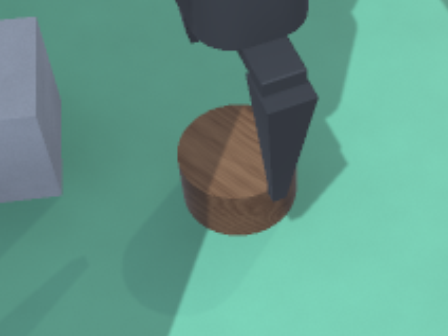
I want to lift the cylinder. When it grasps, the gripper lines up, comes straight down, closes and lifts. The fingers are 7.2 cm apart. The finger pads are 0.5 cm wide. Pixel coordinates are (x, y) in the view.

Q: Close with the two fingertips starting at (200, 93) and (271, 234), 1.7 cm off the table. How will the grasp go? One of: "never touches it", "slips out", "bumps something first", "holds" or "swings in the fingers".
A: holds
